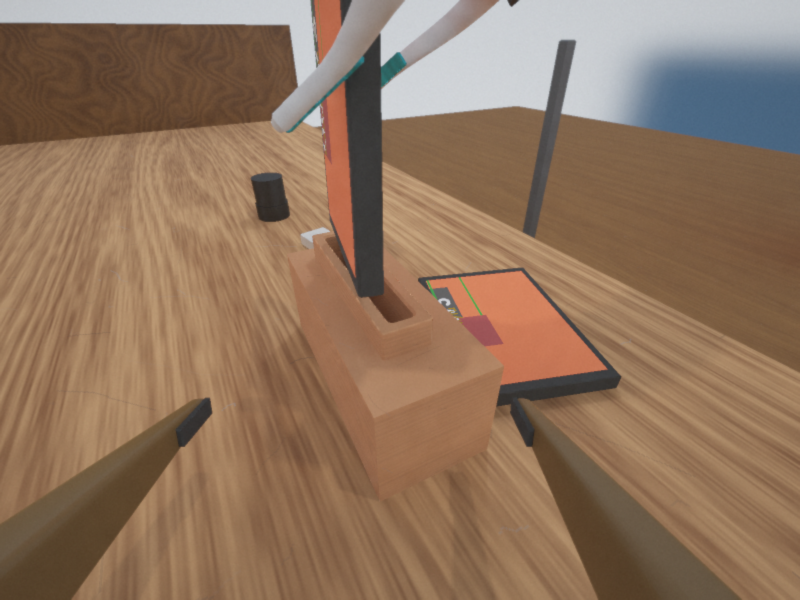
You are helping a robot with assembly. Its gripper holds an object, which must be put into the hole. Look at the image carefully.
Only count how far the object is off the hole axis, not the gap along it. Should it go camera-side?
No.

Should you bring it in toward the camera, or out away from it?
Out away from it

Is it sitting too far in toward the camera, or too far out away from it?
Too far in toward the camera

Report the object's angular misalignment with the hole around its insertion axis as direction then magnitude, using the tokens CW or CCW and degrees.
CW 10

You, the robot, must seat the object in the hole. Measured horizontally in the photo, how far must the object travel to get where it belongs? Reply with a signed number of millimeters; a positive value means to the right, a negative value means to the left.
+3.4 mm

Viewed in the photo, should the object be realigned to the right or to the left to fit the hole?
Right

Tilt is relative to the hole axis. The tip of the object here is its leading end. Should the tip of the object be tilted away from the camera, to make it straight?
Yes

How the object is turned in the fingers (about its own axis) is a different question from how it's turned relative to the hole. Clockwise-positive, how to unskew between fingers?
+28°

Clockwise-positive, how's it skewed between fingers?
-28°
